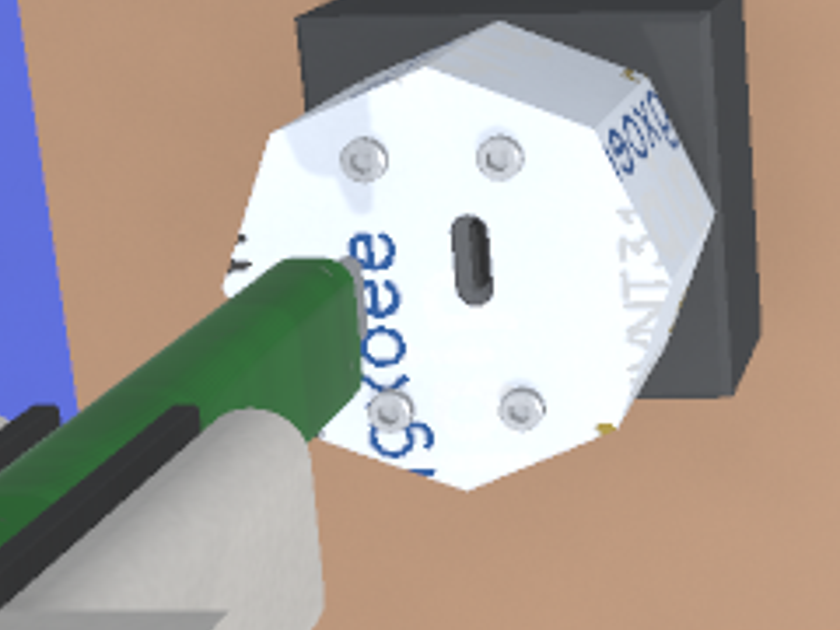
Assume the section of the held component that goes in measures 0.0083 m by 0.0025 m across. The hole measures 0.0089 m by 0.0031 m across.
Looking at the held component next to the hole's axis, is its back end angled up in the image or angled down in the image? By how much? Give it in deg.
0°

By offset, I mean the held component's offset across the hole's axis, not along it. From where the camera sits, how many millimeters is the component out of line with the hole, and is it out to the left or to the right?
7.5 mm, to the left

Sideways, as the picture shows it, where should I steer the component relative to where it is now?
Further right

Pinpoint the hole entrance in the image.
(472, 260)

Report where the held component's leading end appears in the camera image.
(352, 297)

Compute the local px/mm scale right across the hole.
10.2

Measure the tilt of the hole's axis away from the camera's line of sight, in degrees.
29

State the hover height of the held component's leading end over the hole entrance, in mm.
9.7

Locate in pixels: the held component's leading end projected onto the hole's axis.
(434, 298)

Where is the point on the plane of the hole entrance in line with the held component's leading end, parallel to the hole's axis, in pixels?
(395, 259)
